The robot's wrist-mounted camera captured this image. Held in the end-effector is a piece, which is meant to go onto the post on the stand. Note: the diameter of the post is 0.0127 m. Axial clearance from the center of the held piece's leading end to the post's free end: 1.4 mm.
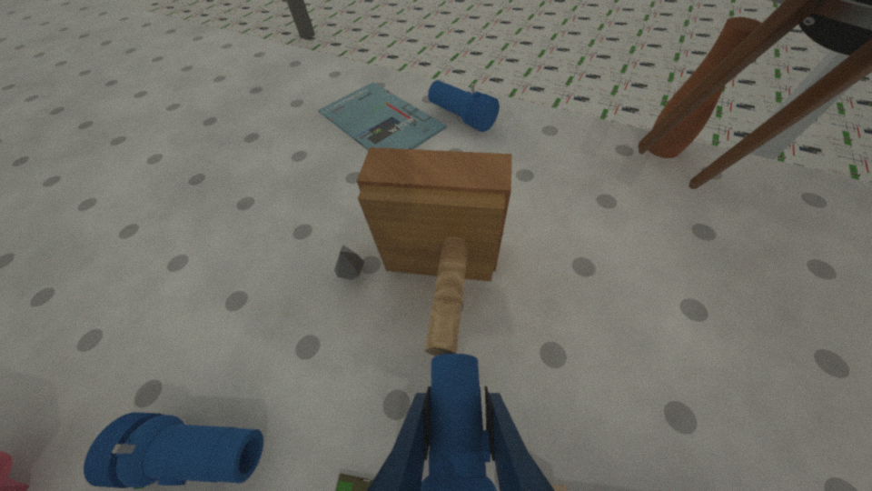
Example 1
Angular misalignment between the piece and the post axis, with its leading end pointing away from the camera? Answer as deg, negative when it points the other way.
+1
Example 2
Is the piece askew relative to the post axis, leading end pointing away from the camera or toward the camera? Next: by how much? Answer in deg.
Away, 1°
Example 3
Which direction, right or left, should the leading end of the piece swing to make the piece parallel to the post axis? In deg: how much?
Right, 8°
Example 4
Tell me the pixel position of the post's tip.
(440, 352)
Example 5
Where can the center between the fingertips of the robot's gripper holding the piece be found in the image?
(457, 408)
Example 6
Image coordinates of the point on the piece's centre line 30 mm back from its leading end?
(456, 449)
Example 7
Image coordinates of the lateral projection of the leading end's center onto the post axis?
(440, 356)
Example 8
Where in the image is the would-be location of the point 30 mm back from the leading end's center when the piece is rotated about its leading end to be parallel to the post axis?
(444, 448)
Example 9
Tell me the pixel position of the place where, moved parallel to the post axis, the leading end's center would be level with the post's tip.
(454, 356)
